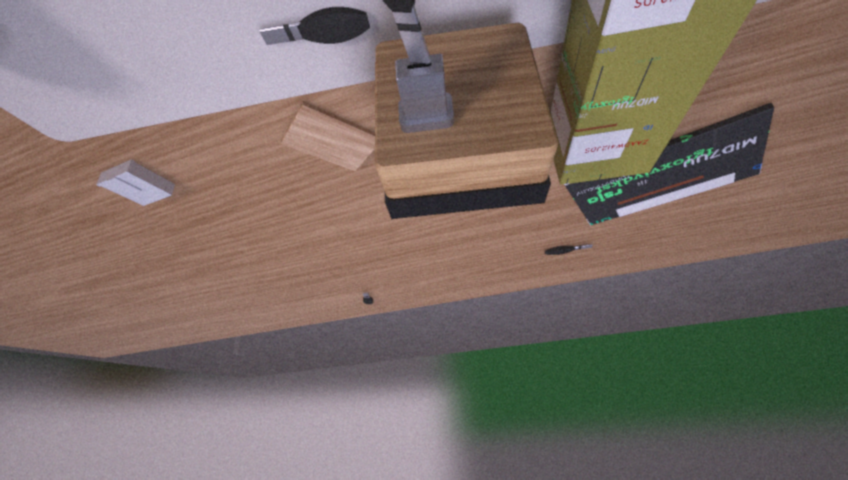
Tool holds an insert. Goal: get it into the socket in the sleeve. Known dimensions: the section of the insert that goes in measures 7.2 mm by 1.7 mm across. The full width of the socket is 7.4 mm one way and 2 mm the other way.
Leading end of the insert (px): (420, 60)
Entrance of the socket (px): (419, 65)
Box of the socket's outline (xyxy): [406, 62, 431, 69]
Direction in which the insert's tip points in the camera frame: [0.27, 0.39, 0.88]
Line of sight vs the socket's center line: 52 degrees
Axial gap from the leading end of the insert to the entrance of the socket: 0.8 mm
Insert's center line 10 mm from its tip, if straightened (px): (415, 28)
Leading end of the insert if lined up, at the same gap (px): (418, 63)
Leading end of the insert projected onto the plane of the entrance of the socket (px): (420, 62)
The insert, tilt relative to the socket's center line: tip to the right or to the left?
Right
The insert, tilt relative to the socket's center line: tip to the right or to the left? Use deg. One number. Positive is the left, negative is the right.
-9
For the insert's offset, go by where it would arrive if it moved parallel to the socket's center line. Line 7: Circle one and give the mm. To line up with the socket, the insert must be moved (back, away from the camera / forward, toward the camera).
Forward, toward the camera, 1.2 mm
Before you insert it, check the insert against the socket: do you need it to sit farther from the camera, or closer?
Closer
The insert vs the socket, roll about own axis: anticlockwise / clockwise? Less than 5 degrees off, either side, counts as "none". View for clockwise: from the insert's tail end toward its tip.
Clockwise
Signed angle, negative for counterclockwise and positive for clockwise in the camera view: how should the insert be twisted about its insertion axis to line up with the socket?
-29°
